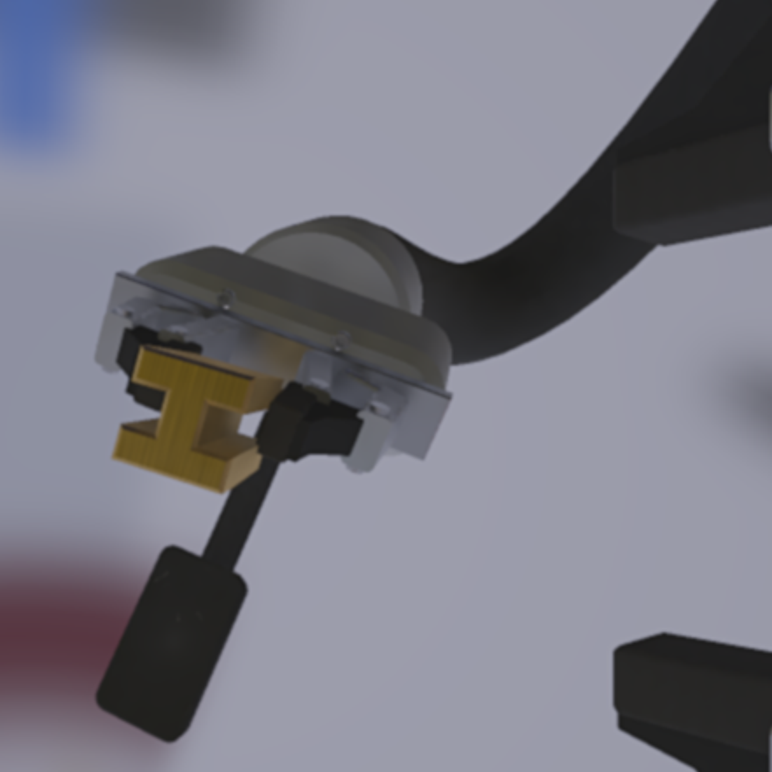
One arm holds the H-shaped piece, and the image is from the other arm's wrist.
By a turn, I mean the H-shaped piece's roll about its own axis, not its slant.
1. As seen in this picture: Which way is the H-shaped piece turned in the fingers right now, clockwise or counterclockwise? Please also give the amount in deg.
5 deg counterclockwise

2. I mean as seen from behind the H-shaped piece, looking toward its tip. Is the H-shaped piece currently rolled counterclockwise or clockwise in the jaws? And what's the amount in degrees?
5 deg clockwise

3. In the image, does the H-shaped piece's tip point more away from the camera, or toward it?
toward
